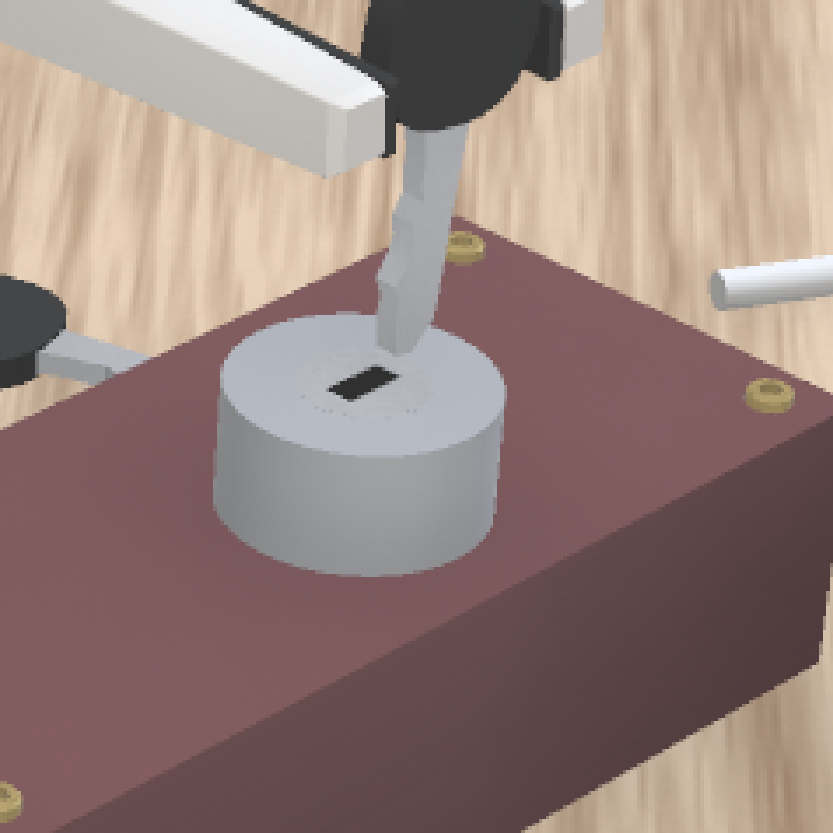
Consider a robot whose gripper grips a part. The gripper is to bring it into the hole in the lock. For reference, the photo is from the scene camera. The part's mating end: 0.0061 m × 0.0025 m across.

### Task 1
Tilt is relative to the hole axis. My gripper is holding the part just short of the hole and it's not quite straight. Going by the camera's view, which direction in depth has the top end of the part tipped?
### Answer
Away from the camera
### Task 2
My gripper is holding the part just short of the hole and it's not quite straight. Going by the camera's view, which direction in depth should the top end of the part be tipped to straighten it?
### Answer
Toward the camera
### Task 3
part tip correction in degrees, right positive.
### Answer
5
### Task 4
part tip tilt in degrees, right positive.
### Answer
-5
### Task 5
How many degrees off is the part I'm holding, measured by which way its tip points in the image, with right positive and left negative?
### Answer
-5°
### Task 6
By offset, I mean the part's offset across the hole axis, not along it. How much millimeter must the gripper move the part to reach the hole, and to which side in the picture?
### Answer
2.4 mm to the left
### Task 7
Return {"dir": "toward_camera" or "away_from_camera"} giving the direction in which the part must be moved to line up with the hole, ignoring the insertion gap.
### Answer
{"dir": "toward_camera"}
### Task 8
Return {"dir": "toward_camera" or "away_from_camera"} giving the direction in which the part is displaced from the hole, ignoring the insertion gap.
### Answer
{"dir": "away_from_camera"}
